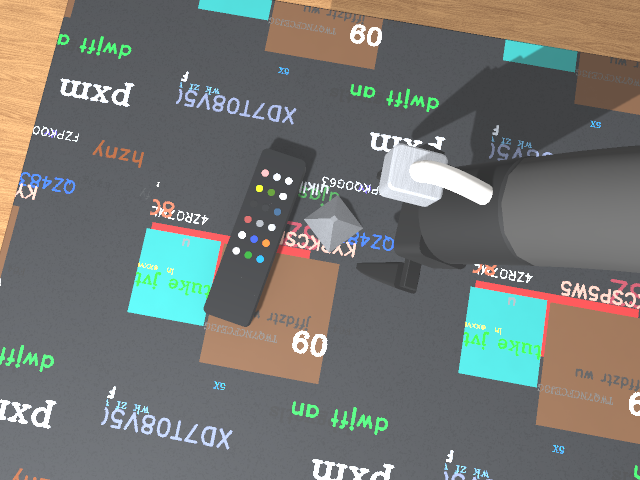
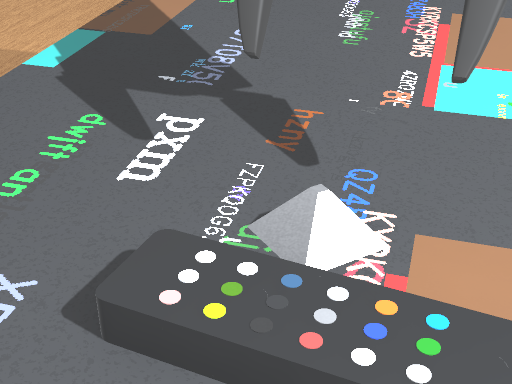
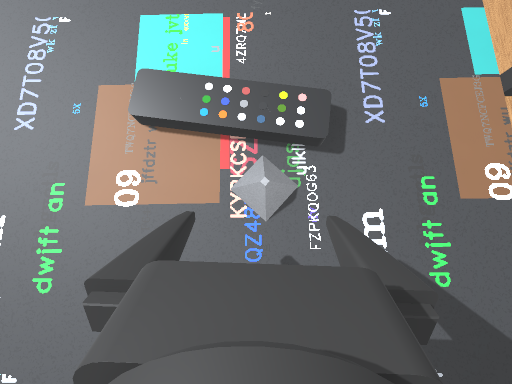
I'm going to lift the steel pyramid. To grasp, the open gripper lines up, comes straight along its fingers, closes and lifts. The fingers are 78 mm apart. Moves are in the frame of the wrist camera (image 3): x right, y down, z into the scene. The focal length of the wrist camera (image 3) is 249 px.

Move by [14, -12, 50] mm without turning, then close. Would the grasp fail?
Yes

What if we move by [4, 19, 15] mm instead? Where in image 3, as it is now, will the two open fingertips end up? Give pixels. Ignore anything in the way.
[207, 242] and [326, 246]

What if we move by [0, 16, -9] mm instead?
[191, 246] and [331, 251]
